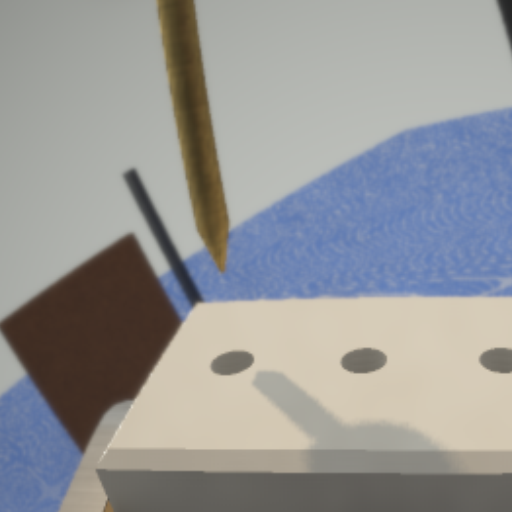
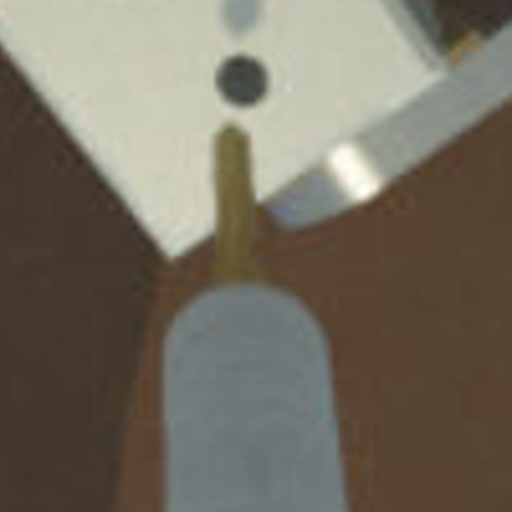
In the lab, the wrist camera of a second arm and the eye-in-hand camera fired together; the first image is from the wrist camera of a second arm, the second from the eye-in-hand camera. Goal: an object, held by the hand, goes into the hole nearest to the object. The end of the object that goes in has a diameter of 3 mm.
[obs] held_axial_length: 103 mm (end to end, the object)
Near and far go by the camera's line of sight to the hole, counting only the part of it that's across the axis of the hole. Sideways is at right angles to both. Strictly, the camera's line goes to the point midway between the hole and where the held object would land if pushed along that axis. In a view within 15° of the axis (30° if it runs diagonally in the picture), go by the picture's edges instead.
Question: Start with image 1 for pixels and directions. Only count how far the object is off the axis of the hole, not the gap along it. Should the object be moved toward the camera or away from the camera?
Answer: toward the camera
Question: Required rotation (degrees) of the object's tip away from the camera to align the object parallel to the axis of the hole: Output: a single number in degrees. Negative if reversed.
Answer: +1
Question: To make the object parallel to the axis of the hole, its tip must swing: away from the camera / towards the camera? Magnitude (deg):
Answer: away, 1 deg
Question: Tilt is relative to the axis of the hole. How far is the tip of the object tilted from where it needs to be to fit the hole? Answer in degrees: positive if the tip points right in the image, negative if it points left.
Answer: +2°
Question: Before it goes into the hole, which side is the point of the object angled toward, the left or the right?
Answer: It's angled toward the right.
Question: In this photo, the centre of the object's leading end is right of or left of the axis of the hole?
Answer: right
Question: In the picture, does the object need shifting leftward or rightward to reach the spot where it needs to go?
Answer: It needs shifting leftward.
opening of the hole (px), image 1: (232, 362)
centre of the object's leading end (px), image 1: (222, 272)
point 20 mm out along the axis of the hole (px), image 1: (195, 159)
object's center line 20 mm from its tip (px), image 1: (182, 53)
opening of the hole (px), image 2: (242, 81)
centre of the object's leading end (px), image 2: (229, 122)
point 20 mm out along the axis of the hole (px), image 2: (246, 168)
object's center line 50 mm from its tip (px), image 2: (250, 421)
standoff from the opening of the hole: 9.0 mm
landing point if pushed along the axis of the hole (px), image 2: (228, 84)
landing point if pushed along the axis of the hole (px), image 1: (239, 356)
